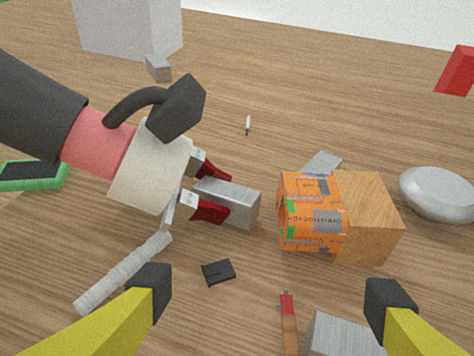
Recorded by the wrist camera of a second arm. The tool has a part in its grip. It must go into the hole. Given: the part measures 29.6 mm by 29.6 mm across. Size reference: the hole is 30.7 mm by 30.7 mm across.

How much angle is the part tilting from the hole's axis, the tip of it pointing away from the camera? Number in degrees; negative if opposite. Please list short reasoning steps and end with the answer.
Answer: If it were straight, the part would be seen about 85° from end-on
It's seen about 103° from end-on
Its back end leans 103 - 85 = 18° farther from the camera, so its tip points closer to the camera
=> -18
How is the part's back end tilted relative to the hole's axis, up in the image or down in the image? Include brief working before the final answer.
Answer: Tip at (255, 211)
50 mm back along its center line: (210, 196)
If it were straight, that would be at (204, 208)
The difference has a component of 12.2 px up in the image
At about 1.0 px/mm, that's 12.2 / 1.0 = 12.2 mm
Its back end leans asin(12.2 / 50) = 14° that way, so its tip points down in the image
=> Up
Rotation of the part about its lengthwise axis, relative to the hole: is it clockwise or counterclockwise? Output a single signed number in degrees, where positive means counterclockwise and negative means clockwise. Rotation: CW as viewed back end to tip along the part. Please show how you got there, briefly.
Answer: Across its tip, its midline runs from (254, 222) to (257, 199)
Matched to the hole, that would run from (255, 220) to (256, 201)
So it's rolled about 10° counterclockwise
=> 10
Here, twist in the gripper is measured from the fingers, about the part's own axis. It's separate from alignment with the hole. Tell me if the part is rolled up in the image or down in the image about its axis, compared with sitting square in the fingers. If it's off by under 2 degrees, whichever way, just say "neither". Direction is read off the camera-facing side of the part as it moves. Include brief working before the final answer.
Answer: Across its tip, its midline runs from (254, 222) to (257, 199)
Square in the fingers, that would run from (255, 220) to (256, 201)
So it's rolled about 11° up in the image
=> Up
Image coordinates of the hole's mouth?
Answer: (281, 215)
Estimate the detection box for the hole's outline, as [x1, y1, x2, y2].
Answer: [277, 192, 286, 239]
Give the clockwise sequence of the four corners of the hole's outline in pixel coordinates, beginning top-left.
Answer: (282, 192), (286, 216), (280, 239), (277, 214)
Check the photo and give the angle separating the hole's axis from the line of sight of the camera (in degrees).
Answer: 80 degrees
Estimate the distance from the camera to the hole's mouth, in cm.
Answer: 29.6 cm
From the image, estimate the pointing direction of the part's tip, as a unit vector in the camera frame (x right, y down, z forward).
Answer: [0.91, 0.27, -0.31]
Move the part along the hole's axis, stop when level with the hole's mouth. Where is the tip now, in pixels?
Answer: (279, 212)
